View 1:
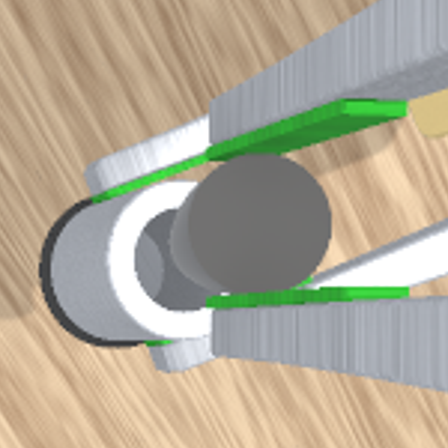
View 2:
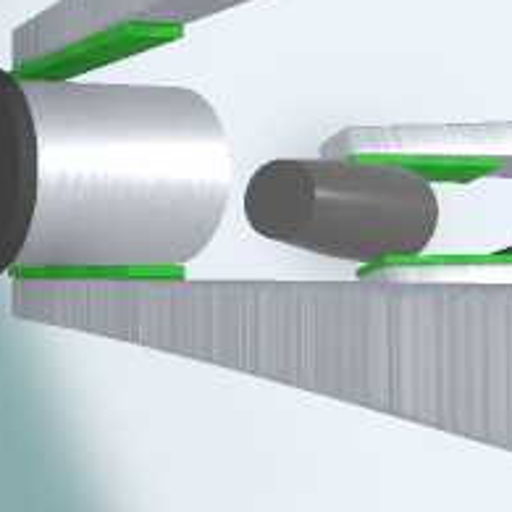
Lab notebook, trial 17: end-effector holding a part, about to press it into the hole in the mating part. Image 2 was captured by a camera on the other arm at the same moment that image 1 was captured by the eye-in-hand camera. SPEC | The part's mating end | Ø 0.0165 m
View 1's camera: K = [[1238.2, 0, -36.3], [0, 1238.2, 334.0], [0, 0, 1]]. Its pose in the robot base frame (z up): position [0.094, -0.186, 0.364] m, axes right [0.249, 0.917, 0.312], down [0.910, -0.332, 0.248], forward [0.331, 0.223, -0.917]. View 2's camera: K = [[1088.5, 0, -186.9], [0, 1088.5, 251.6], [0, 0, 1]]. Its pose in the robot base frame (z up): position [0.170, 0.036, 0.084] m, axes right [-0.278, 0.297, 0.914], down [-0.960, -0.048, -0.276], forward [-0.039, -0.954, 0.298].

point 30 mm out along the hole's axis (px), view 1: (268, 246)
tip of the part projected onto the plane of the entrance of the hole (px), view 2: (155, 197)
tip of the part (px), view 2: (278, 198)

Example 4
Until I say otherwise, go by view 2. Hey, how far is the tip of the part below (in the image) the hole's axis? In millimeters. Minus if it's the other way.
3.2

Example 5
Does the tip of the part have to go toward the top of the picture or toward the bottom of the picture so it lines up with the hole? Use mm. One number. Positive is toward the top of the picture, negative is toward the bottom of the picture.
3.2
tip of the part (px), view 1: (214, 241)
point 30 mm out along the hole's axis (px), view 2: (334, 179)
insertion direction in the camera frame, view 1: [-0.23, 0.01, 0.97]
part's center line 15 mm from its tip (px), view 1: (235, 233)
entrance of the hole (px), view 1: (183, 259)

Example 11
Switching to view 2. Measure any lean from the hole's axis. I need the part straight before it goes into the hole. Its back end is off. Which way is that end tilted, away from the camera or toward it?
Away from the camera.
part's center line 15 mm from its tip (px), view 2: (335, 207)

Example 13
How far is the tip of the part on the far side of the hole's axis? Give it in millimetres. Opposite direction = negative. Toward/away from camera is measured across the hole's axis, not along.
4.1

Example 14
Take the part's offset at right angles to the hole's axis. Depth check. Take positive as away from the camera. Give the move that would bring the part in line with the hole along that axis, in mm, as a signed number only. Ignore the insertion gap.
-4.1
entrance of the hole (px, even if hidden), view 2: (172, 176)
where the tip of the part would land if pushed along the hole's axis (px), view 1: (154, 252)

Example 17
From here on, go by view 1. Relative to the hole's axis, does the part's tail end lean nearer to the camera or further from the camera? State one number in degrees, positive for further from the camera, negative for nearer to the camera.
-14

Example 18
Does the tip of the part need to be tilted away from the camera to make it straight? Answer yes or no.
no
